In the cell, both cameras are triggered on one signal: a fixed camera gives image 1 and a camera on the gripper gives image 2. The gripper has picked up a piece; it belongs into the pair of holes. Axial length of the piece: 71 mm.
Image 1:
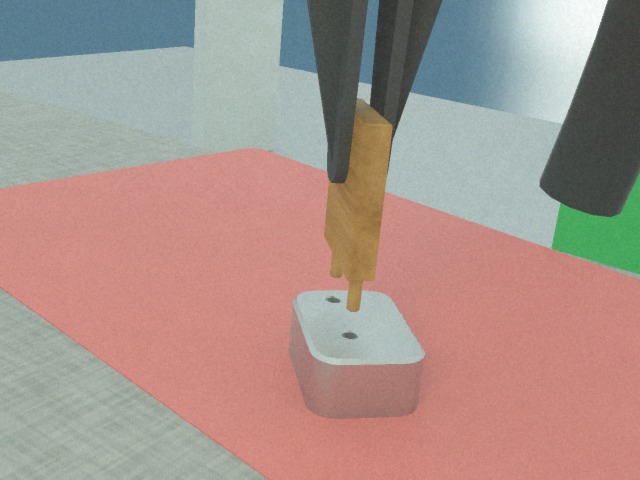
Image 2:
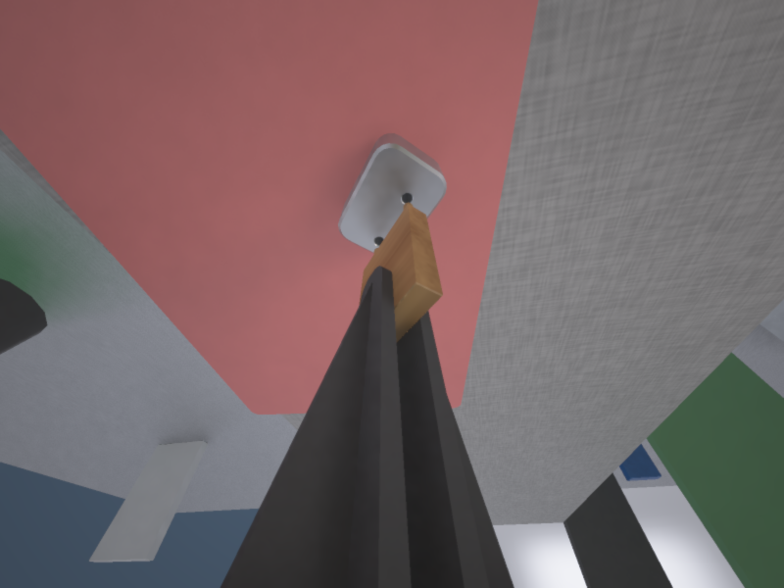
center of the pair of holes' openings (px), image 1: [341, 316]
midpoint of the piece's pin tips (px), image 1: [344, 292]
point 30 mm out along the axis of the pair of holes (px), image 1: [348, 244]
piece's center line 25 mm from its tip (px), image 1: [350, 231]
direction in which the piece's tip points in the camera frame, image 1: [-0.08, 0.93, 0.35]
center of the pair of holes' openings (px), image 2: [392, 221]
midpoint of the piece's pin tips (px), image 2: [392, 230]
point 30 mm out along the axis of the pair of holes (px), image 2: [392, 249]
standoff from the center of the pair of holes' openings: 10 mm
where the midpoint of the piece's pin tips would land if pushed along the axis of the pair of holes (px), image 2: [392, 221]
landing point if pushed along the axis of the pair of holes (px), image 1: [341, 316]

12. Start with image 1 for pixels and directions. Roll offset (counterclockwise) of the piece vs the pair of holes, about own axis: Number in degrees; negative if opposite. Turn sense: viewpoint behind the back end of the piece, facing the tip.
0.0
